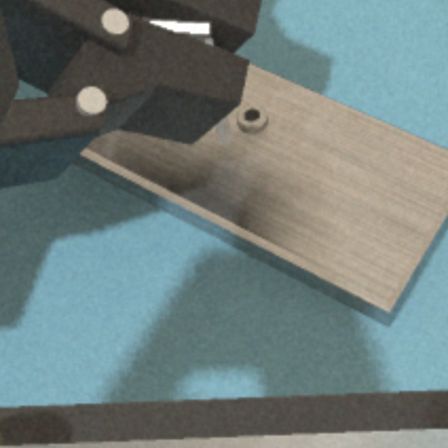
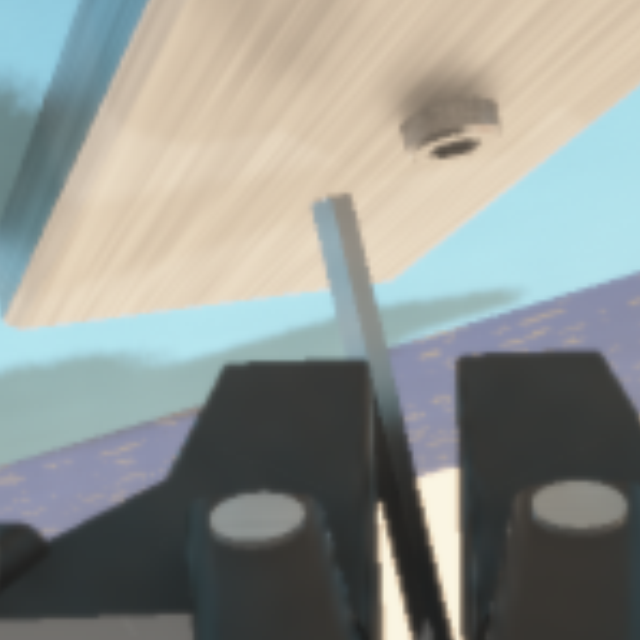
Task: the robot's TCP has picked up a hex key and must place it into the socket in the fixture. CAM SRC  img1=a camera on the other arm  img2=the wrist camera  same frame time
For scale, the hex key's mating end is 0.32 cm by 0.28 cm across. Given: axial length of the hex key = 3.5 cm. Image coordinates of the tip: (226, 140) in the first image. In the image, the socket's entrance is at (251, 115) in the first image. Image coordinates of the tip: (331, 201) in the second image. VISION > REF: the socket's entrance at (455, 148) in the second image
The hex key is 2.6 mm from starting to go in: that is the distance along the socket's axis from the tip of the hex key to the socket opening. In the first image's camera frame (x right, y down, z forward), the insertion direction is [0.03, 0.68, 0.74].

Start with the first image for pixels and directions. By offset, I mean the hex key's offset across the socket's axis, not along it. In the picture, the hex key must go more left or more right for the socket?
More right
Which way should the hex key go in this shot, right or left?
It should go right.
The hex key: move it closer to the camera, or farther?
Farther
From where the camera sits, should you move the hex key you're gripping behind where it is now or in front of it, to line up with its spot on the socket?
Behind
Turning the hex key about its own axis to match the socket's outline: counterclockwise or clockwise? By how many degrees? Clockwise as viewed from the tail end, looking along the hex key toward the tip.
Unclear from this view: probably between 27 deg clockwise and 6 deg counterclockwise. I'd look again from closer, or from another side.
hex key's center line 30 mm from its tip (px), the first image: (204, 41)
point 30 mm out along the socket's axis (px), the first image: (237, 18)
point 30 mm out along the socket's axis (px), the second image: (551, 576)
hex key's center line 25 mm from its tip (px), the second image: (416, 569)
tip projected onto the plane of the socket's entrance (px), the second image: (322, 162)
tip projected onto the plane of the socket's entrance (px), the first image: (227, 147)
